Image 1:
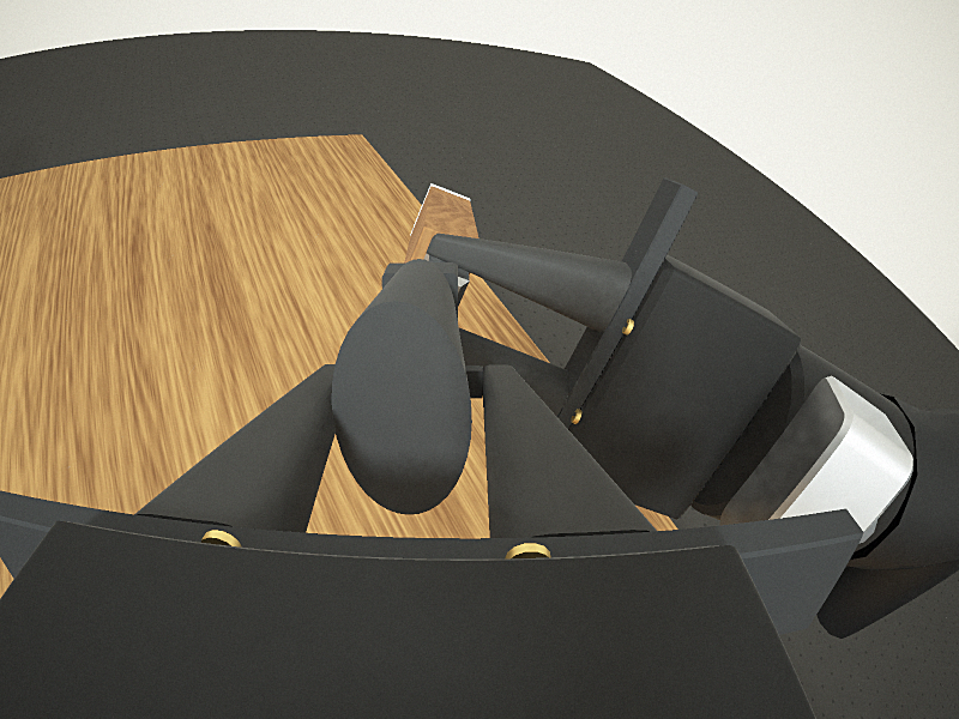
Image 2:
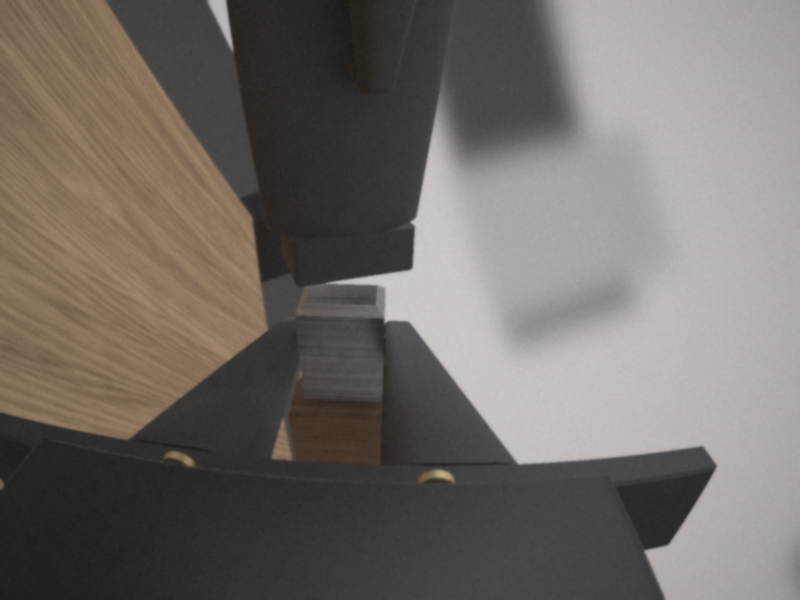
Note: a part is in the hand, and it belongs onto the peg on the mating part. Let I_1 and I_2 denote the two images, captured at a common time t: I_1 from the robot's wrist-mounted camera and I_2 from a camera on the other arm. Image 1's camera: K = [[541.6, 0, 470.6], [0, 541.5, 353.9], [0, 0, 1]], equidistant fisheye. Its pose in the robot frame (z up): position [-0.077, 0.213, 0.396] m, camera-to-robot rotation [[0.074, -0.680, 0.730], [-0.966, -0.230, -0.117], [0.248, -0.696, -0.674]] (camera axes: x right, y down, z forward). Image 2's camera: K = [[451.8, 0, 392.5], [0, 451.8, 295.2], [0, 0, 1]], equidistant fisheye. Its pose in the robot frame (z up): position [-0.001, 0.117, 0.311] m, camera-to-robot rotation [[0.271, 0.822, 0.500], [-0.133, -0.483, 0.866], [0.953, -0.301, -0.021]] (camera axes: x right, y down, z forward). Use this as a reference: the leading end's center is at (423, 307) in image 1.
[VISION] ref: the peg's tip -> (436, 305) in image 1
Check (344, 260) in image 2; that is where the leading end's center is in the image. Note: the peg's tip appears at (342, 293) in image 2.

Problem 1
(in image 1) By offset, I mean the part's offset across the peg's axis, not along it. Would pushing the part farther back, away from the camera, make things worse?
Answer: No
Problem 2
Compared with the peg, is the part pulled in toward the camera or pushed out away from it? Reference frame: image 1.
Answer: Pulled in
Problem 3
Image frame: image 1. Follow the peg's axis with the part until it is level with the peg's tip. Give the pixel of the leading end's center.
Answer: (424, 299)
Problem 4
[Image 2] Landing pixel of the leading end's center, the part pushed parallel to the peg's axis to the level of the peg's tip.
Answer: (345, 284)
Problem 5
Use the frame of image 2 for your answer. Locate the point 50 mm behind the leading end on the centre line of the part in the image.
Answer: (345, 32)
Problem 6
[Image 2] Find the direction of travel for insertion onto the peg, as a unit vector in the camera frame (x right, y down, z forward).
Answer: [-0.03, 0.85, 0.52]
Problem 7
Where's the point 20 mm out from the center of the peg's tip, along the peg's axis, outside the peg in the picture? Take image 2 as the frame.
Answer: (340, 211)
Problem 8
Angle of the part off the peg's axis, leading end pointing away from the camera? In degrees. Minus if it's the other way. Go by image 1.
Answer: 1
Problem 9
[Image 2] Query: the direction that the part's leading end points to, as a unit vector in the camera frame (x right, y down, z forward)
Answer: [-0.03, 0.87, 0.49]
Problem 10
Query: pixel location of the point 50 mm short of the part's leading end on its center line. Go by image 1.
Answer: (405, 398)
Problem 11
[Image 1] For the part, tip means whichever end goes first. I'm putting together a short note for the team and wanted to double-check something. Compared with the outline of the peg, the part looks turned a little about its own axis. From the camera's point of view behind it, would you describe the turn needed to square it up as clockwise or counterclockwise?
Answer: Clockwise
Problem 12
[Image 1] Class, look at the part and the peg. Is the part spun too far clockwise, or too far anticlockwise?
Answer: anticlockwise
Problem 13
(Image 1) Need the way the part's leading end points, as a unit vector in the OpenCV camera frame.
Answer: [-0.01, -0.44, 0.90]
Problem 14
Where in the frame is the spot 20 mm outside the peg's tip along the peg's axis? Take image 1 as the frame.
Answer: (435, 333)
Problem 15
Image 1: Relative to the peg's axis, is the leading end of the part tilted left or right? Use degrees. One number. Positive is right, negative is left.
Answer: 2
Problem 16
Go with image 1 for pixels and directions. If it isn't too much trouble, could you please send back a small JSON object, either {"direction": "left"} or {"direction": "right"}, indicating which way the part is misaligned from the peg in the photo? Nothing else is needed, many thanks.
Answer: {"direction": "left"}
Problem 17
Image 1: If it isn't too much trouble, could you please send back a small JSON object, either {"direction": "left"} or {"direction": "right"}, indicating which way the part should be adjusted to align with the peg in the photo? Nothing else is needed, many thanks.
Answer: {"direction": "right"}
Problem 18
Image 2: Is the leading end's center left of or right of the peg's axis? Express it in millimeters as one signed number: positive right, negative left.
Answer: 0.8
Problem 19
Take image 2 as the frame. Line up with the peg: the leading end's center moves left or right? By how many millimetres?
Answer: Left, 0.8 mm
